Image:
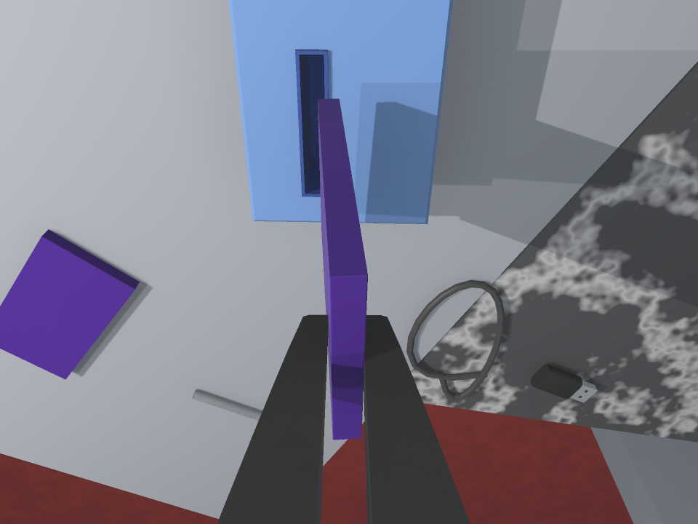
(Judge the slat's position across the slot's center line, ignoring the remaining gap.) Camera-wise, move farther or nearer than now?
Nearer

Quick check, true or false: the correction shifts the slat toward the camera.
True

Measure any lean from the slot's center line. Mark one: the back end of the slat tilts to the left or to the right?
right

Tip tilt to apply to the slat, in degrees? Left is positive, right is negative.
-5°

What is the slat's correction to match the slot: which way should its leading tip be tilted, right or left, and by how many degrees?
Right, 5 degrees

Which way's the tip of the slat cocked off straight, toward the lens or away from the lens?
Toward

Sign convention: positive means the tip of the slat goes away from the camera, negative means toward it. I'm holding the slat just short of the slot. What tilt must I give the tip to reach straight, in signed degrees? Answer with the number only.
2

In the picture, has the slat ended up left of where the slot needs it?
No

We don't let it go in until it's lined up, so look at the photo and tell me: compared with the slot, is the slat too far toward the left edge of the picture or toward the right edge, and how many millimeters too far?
Toward the right edge, 7.4 mm

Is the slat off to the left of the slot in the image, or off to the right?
It's off to the right.
